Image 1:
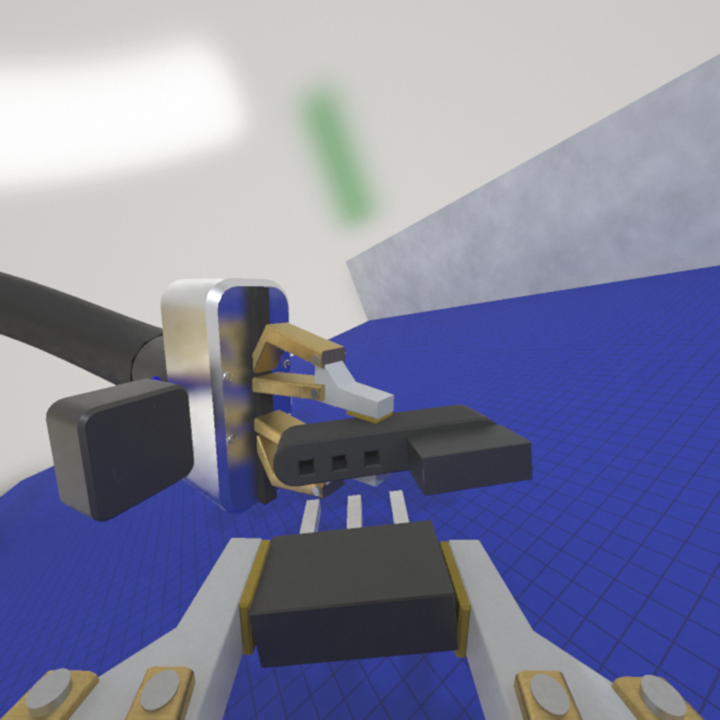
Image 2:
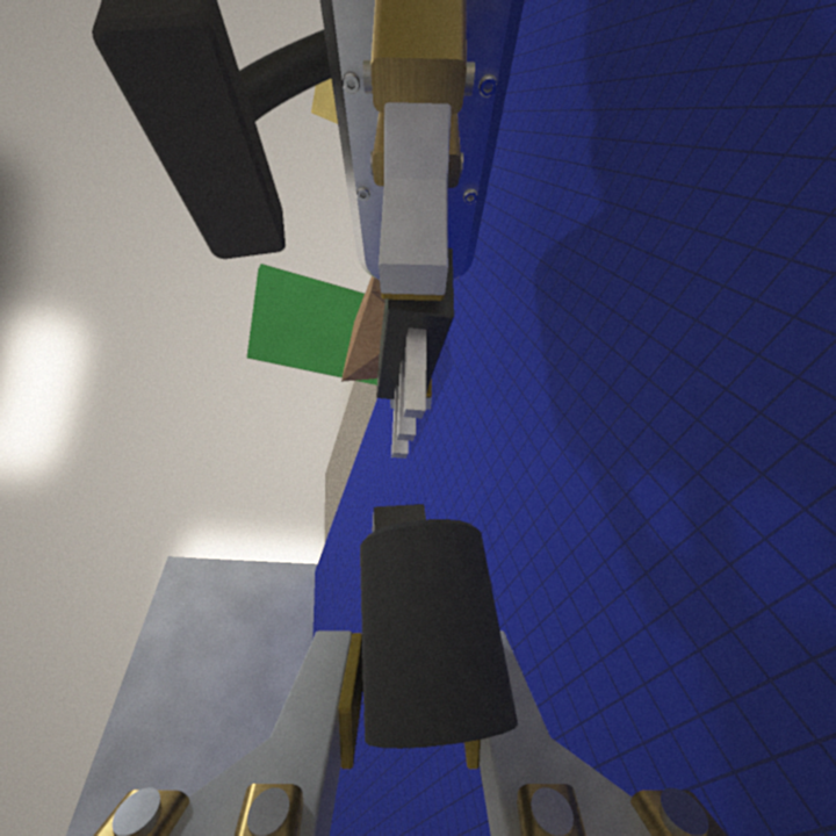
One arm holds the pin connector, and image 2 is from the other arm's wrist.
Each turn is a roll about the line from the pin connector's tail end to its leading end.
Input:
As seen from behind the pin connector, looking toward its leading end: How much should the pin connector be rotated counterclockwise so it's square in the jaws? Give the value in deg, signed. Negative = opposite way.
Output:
-7
